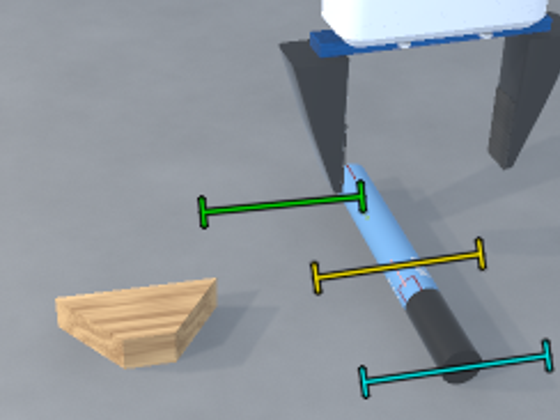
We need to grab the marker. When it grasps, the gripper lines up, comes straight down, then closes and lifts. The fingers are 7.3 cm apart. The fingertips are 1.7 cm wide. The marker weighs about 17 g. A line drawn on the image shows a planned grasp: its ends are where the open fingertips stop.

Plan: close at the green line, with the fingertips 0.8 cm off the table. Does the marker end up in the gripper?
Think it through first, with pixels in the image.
Open fingertips: (203, 212) and (361, 196)
Way in: a finger hits the marker at (368, 191).
Answer: No
